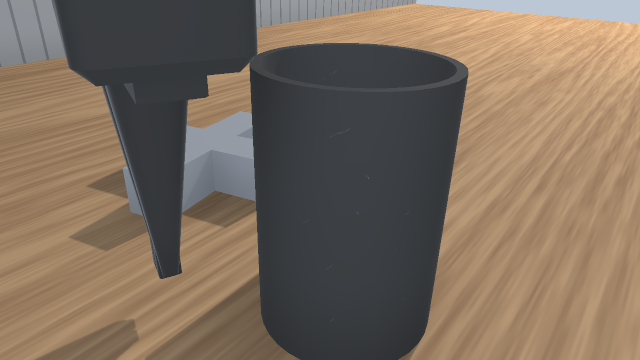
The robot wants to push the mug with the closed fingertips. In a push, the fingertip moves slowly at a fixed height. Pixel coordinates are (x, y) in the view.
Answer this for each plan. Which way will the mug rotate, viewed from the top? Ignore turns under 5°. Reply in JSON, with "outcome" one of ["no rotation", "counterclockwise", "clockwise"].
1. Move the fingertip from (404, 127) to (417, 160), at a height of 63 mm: {"outcome": "clockwise"}
